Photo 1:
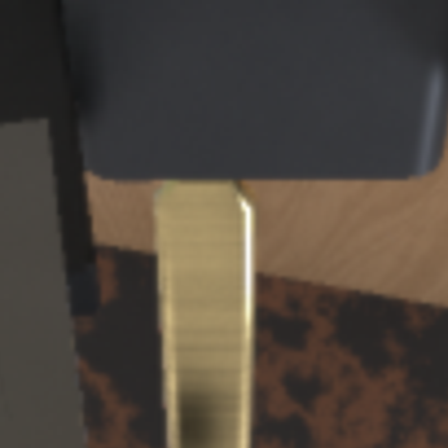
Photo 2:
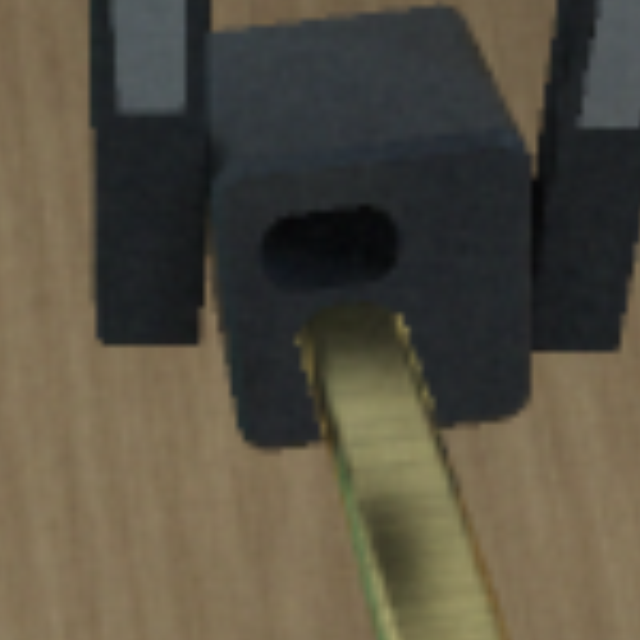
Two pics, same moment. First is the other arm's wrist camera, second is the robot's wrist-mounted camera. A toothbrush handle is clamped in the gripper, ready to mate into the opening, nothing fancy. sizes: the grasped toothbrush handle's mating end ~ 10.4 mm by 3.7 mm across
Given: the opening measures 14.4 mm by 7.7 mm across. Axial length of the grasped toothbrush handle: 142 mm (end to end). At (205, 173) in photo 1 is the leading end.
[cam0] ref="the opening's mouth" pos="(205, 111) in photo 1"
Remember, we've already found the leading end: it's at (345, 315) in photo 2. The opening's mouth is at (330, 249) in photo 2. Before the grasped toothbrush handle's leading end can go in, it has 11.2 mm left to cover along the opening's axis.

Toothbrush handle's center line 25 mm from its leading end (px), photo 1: (207, 315)

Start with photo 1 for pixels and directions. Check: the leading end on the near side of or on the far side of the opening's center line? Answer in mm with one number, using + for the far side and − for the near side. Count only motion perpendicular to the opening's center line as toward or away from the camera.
1.6

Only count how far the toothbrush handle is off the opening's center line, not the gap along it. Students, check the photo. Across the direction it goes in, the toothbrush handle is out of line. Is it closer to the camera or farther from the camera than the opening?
Farther
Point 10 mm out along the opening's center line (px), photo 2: (342, 293)

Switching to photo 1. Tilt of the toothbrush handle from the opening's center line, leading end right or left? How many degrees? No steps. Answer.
0.3° left
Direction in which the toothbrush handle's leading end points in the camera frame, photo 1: [-0.06, -0.71, -0.70]
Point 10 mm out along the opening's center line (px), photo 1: (205, 179)
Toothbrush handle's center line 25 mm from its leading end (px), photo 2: (382, 438)
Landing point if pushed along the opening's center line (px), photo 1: (204, 97)
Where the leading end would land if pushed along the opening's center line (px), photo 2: (331, 265)
